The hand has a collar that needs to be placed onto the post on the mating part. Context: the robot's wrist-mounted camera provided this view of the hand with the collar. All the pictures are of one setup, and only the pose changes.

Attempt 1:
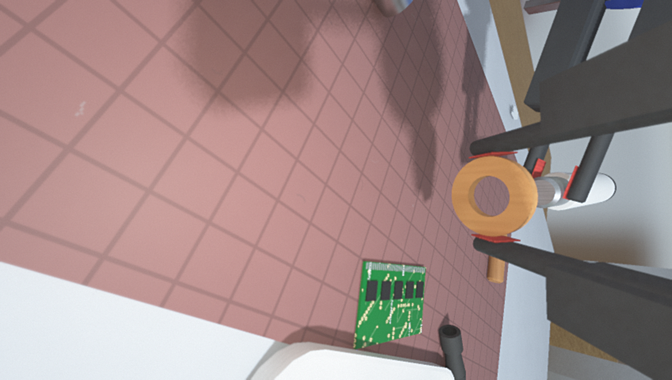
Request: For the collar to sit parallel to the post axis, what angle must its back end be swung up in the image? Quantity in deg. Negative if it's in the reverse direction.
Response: 0
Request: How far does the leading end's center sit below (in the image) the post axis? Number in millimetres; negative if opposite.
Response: -0.4
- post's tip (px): (540, 192)
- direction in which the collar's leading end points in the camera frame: [0.81, -0.04, 0.59]
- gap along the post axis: 53.6 mm

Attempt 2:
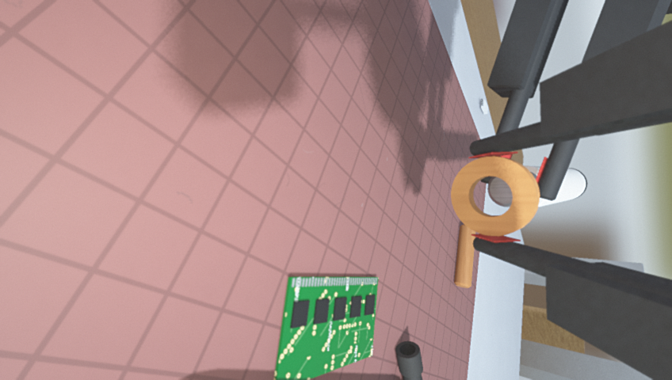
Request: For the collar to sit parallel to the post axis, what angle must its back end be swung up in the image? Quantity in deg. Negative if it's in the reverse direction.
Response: +2
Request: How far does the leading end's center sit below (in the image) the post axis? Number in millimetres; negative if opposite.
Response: +2.9
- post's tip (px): (505, 188)
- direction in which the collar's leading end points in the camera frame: [0.73, -0.06, 0.68]
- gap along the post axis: 7.5 mm

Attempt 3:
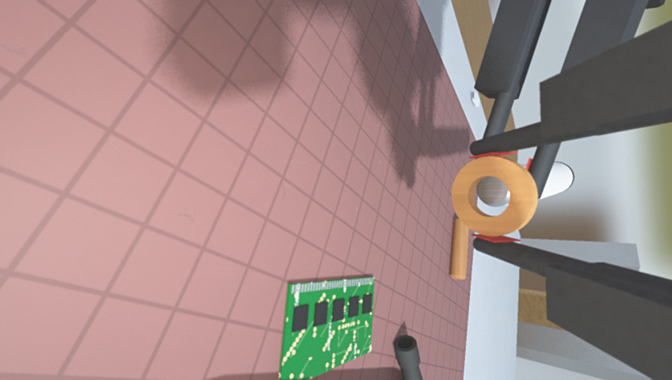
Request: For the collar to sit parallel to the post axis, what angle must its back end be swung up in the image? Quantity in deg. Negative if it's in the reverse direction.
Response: -4
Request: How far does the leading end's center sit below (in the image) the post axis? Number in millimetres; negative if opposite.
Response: +3.3
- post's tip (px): (492, 189)
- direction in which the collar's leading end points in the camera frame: [0.81, -0.04, 0.59]
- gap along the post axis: 10.3 mm

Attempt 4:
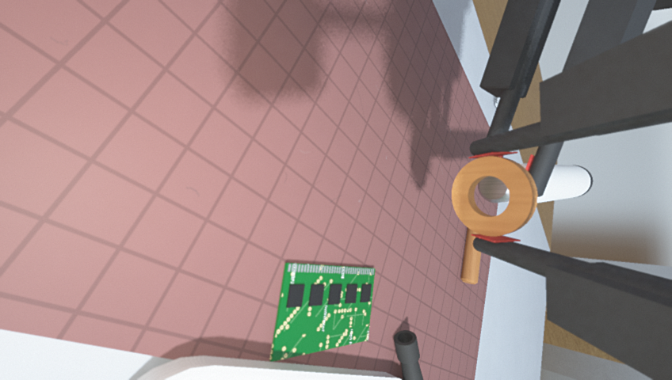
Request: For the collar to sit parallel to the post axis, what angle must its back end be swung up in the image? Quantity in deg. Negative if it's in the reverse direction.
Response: 0
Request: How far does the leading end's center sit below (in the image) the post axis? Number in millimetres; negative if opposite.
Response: +5.5
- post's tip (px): (493, 185)
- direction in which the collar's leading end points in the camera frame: [0.81, -0.04, 0.58]
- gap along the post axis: 11.1 mm

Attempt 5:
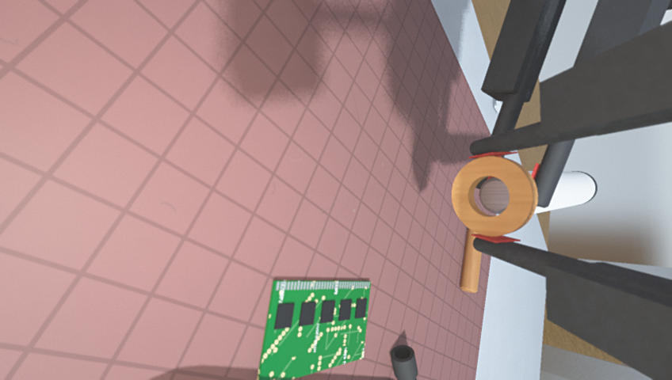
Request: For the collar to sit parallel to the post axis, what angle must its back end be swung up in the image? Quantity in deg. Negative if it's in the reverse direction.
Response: 0
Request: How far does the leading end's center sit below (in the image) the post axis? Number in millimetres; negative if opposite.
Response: 0.0
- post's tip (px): (495, 195)
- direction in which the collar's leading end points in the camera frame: [0.81, -0.04, 0.59]
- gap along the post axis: 2.3 mm

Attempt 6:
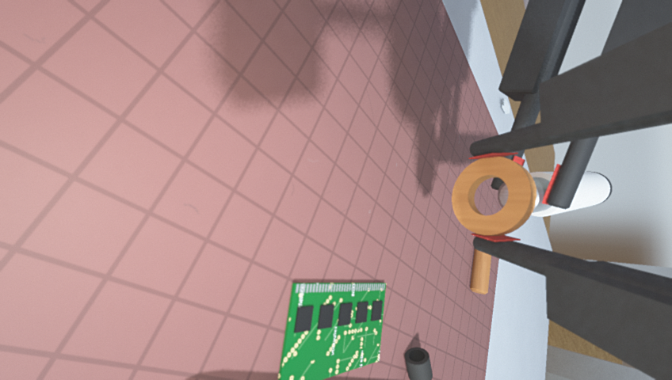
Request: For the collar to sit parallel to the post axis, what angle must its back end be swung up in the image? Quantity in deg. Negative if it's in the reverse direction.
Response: -13
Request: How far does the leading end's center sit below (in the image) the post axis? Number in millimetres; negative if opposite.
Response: -1.0
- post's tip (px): (515, 196)
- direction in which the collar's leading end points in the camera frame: [0.83, 0.18, 0.54]
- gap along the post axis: 8.7 mm

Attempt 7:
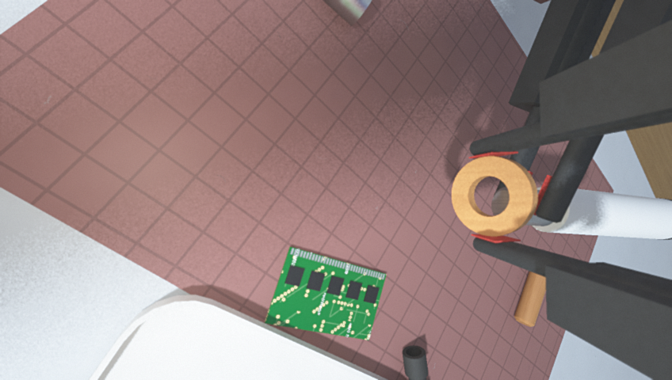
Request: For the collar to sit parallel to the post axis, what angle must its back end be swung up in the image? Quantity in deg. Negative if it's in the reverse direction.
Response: +6
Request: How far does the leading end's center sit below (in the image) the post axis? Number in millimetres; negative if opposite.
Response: -4.2
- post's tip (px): (502, 204)
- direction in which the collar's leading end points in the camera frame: [0.81, -0.04, 0.59]
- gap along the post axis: 7.5 mm

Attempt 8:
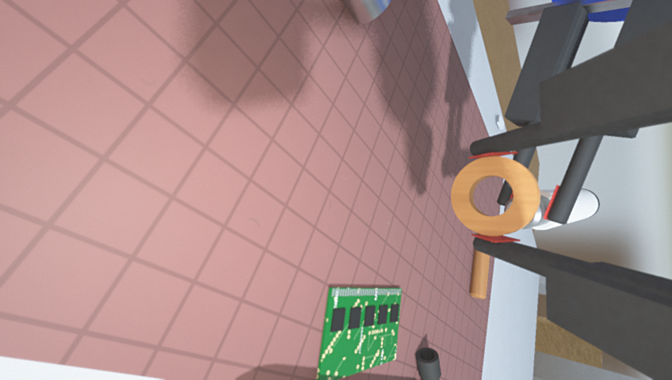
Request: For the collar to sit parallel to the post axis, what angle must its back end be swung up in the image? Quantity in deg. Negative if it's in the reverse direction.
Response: -3
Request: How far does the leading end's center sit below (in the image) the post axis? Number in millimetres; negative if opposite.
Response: -10.3
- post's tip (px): (520, 212)
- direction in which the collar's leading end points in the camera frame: [0.70, 0.06, 0.71]
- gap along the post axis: 32.1 mm
